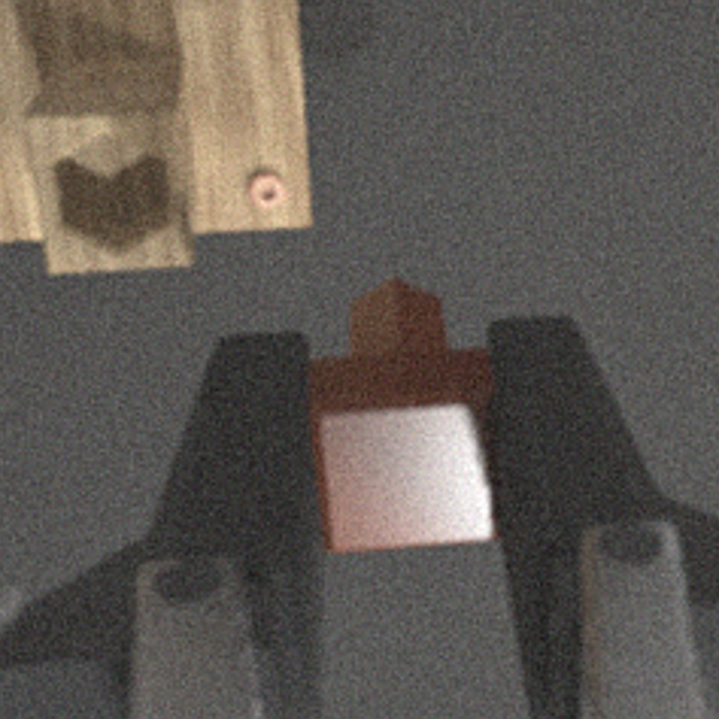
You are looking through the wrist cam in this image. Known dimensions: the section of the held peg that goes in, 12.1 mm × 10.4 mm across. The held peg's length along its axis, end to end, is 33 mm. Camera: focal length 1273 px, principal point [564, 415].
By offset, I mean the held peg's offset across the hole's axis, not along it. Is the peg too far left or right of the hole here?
right

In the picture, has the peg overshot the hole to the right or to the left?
It has overshot to the right.

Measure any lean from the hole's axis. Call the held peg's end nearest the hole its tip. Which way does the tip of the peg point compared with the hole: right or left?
Right

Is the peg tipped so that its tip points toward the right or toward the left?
Its tip points toward the right.

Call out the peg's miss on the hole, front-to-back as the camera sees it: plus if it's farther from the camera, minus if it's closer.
+15.8 mm

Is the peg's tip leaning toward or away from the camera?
It's leaning toward the camera.

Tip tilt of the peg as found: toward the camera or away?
As found, the tip is tilted 5° toward the camera.

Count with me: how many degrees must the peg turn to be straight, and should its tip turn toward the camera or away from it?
5 degrees, away from the camera.
